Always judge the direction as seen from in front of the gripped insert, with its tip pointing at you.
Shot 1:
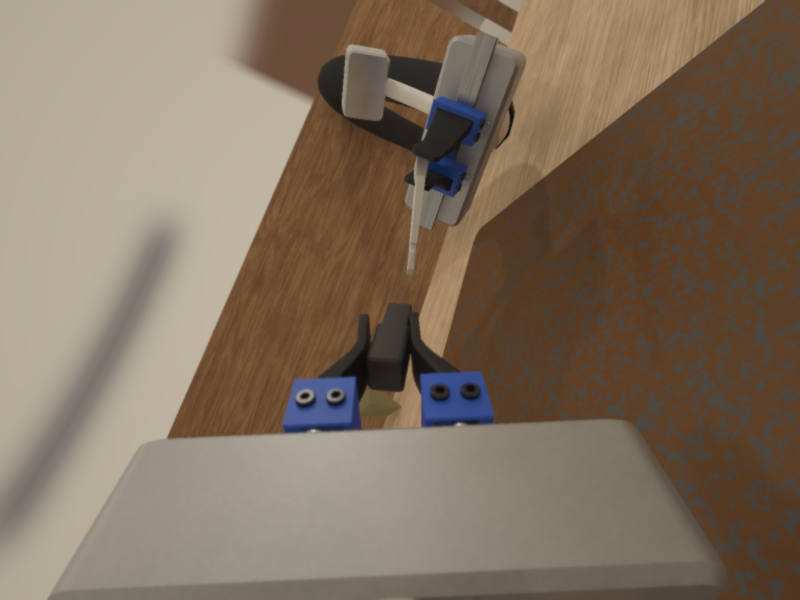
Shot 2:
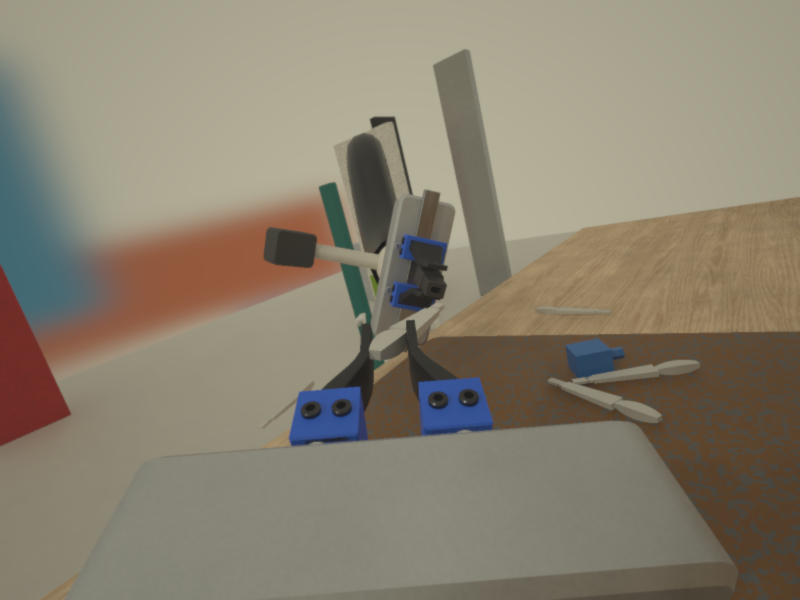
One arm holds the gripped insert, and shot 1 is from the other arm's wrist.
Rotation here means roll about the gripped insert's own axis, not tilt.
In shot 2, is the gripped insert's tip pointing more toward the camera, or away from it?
away
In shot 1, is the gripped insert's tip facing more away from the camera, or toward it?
toward
